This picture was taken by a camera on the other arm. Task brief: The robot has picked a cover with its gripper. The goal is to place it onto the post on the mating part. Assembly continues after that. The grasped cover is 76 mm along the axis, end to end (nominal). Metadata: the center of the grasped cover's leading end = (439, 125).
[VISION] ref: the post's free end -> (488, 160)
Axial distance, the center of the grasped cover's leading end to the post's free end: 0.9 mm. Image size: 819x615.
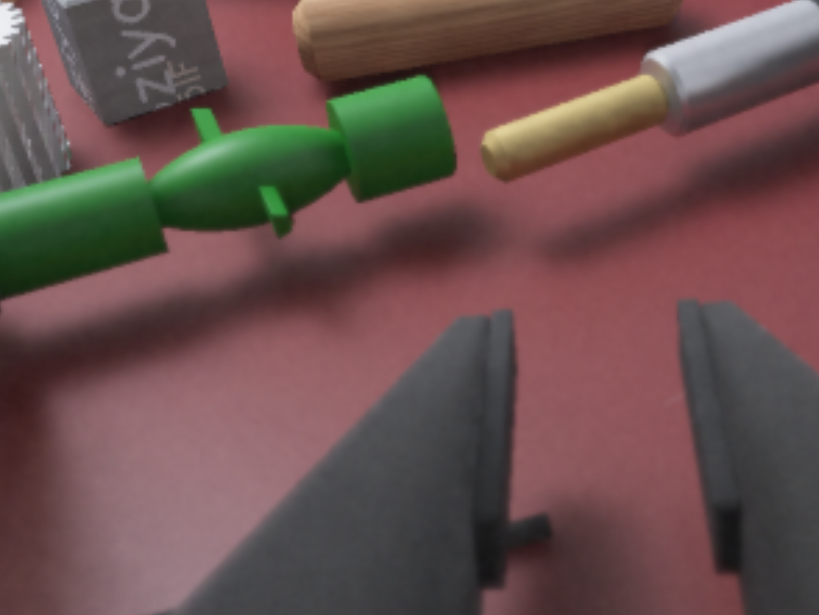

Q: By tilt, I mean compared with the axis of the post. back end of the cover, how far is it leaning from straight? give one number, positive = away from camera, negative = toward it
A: +6°

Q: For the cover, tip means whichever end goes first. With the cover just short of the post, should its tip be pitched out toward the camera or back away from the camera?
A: Back away from the camera

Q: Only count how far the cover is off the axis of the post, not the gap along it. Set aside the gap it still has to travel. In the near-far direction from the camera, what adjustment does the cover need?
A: Move it nearer the camera.

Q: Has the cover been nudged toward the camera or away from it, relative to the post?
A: Away from it

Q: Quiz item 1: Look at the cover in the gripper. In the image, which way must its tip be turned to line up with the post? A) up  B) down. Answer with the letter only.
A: A

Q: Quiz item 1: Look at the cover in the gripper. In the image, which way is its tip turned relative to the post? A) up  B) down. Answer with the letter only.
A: B
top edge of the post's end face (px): (482, 144)
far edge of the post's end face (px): (483, 162)
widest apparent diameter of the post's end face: 34 px
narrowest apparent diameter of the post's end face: 11 px
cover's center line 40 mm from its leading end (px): (64, 229)
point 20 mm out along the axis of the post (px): (310, 226)
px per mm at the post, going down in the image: 9.5
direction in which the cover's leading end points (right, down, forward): [0.90, -0.30, 0.31]
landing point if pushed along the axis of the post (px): (446, 123)
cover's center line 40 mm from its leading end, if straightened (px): (75, 255)
